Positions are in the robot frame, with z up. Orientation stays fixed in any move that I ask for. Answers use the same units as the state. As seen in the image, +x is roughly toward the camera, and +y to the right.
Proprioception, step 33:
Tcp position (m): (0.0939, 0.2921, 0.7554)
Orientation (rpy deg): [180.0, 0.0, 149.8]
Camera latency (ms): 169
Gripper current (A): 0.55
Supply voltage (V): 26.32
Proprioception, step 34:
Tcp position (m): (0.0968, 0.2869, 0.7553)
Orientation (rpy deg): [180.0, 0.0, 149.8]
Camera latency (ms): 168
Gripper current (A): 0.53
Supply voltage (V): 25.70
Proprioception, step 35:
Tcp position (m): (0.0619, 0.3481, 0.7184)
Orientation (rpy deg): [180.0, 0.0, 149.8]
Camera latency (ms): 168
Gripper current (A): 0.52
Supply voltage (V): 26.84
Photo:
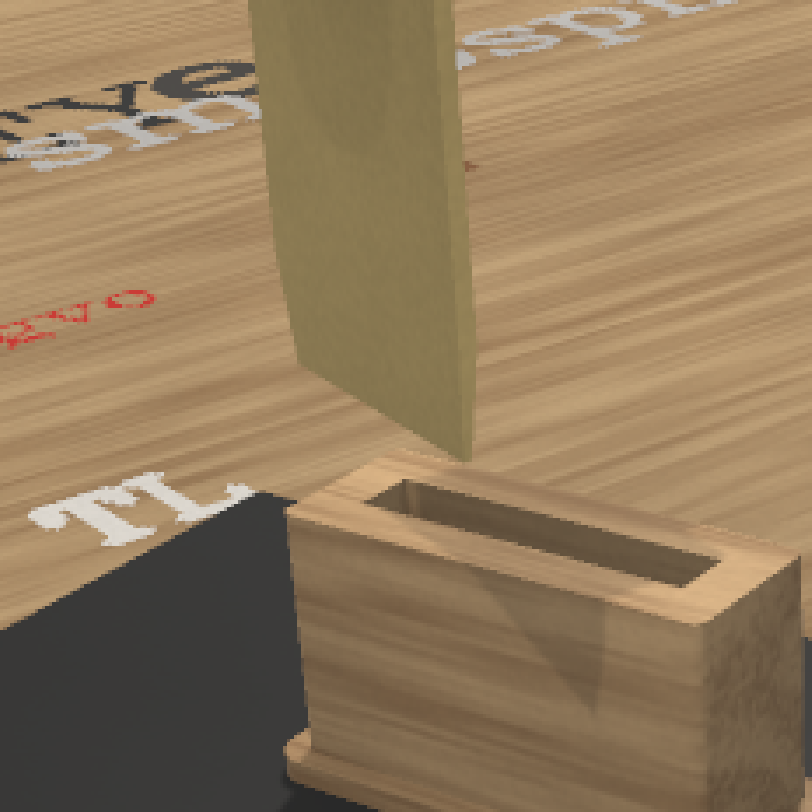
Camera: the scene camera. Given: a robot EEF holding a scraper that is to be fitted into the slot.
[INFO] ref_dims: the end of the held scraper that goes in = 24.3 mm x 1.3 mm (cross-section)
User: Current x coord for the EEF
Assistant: 0.0619 m
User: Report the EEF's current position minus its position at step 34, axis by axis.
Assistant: (-0.0349, 0.0612, -0.0369)
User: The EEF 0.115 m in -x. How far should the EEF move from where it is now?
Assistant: (-0.1150, 0.0000, 0.0000)
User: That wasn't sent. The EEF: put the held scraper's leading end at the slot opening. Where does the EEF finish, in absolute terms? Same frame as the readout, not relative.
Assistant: (0.0542, 0.3570, 0.7060)
